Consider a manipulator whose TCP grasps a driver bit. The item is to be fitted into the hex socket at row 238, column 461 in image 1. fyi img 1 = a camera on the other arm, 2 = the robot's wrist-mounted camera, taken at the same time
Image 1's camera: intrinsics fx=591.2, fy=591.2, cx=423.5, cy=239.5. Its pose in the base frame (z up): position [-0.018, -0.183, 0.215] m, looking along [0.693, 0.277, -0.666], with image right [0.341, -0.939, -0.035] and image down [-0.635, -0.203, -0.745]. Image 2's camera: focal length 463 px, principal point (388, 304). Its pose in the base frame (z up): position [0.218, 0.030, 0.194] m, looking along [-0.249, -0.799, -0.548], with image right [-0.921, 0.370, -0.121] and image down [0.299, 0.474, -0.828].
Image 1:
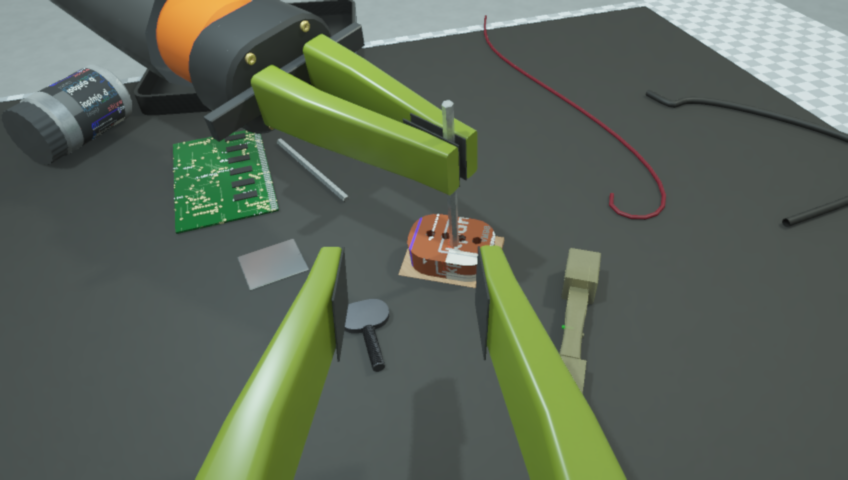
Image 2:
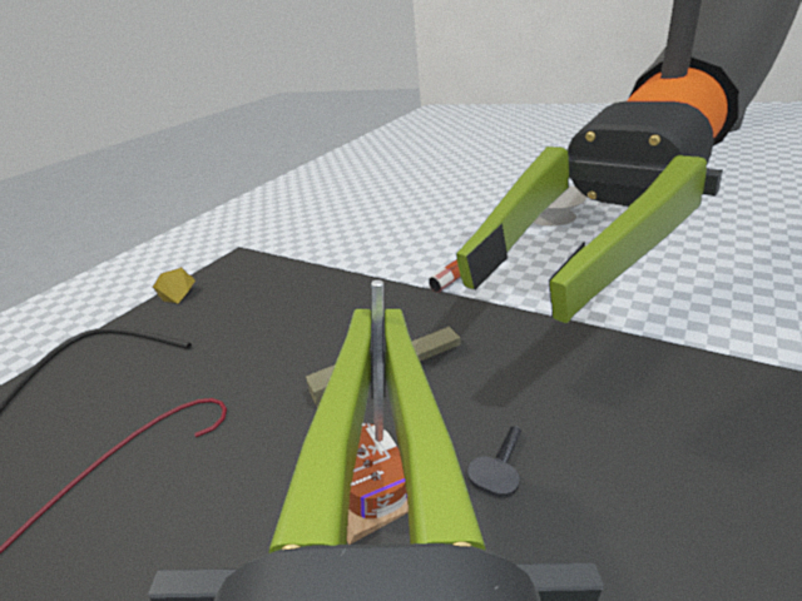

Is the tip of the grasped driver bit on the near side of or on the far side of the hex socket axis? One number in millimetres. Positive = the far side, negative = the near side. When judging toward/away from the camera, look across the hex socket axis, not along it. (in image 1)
-8
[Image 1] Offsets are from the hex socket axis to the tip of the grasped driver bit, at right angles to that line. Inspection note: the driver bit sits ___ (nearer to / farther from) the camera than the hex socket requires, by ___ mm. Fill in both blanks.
Nearer to, 8 mm
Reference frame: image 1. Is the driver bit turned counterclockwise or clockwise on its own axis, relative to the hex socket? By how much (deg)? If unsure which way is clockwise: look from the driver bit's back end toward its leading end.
Hard to tell from this view: probably between 35.0 degrees clockwise and 2.0 degrees clockwise. I'd look again from closer, or from another side.
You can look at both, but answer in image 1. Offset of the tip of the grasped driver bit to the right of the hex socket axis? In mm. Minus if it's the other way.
-4
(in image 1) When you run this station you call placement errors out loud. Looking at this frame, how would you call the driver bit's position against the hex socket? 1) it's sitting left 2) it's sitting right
1
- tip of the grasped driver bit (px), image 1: (454, 244)
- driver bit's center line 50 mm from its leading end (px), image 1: (450, 169)
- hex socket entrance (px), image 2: (361, 451)
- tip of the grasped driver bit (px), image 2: (379, 439)
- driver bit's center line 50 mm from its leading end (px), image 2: (378, 353)
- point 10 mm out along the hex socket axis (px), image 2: (360, 436)
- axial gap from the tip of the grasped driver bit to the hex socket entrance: 5 mm
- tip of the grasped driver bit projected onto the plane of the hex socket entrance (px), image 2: (379, 447)
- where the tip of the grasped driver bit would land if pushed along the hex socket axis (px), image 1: (454, 251)
